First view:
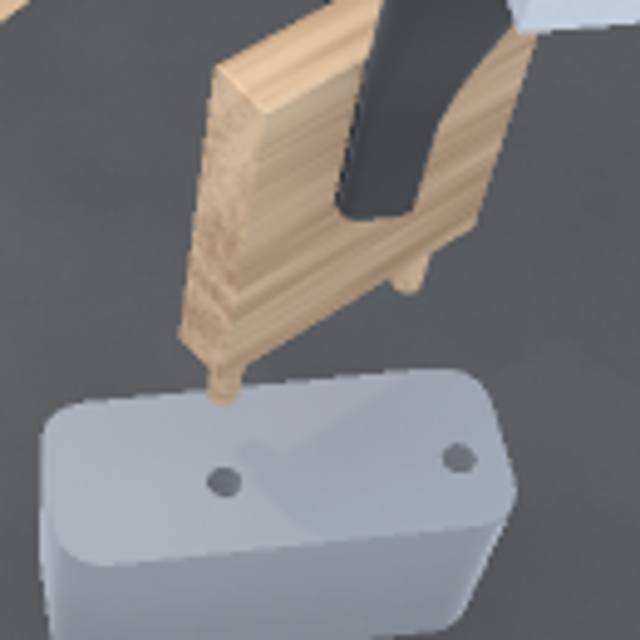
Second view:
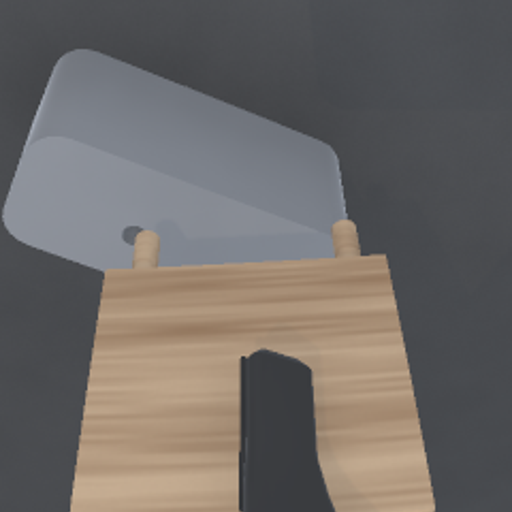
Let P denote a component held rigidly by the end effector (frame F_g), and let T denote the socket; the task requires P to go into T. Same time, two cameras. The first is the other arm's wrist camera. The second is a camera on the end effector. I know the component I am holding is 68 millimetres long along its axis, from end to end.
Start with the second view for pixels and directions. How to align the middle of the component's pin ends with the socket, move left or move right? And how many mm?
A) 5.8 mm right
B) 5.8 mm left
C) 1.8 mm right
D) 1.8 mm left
B
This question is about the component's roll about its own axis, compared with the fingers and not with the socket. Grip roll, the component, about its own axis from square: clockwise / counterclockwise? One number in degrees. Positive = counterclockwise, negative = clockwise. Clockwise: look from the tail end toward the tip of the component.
29
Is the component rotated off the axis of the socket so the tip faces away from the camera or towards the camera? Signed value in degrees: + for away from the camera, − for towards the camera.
1
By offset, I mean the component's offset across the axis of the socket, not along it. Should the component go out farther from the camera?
Yes
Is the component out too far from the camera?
No
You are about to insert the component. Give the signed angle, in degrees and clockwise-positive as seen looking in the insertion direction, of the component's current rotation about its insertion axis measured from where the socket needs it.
-29°
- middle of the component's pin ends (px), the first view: [315, 338]
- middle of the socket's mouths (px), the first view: [342, 470]
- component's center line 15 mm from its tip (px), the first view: [330, 276]
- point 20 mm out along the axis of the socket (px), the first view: [364, 397]
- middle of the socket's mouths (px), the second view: [216, 264]
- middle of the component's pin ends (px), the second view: [245, 233]
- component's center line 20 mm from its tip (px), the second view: [247, 305]
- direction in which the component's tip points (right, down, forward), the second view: [-0.02, -0.57, 0.82]
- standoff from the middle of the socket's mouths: 10.2 mm
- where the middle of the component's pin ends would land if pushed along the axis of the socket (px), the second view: [245, 200]
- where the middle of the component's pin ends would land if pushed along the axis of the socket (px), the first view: [306, 376]
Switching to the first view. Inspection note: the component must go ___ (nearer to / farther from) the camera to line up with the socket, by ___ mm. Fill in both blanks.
Nearer to, 16.2 mm
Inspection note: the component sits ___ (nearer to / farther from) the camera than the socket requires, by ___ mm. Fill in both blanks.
Farther from, 16.2 mm
